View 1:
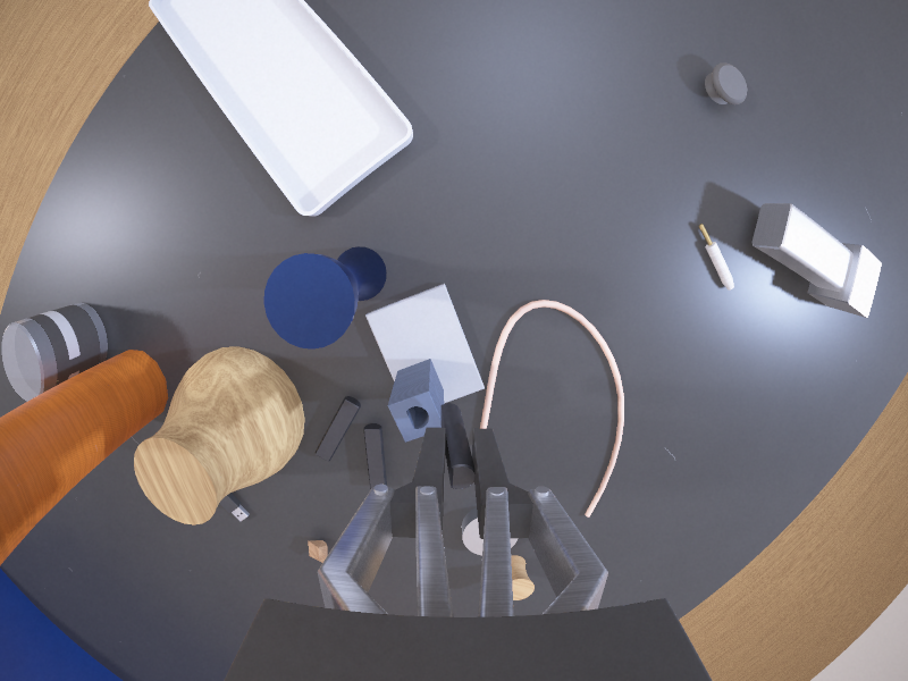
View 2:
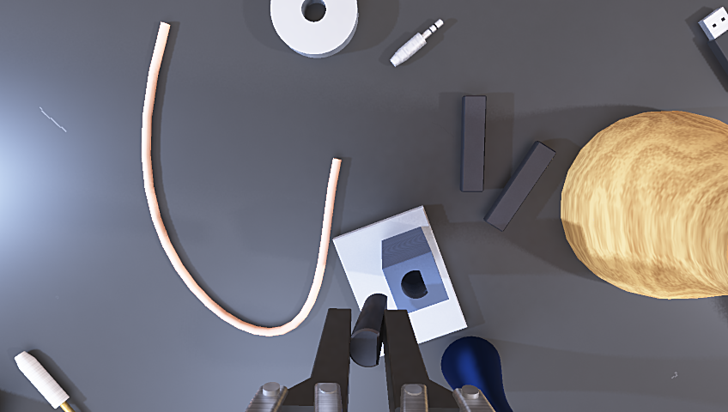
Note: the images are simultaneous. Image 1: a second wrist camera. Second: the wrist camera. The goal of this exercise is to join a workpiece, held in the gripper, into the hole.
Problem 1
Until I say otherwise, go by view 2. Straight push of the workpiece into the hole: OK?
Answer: No. Swing the workpiece's back end 3 deg right and 6 deg to the far side, pivoting on its tip. Roll it 22 deg counterclockwise, as seen from its back end. Move the workpiece 17.8 mm right and 5.2 mm to the near side. Then push it straight in.
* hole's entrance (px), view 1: (416, 417)
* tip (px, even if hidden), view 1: (448, 413)
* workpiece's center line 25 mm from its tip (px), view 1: (453, 440)
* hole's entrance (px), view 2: (415, 284)
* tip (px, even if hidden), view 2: (378, 307)
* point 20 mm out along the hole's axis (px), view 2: (419, 299)
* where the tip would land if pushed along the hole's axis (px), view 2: (378, 299)
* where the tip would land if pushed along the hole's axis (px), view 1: (447, 405)
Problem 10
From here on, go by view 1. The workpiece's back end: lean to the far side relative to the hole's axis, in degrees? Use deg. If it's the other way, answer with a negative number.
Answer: 6
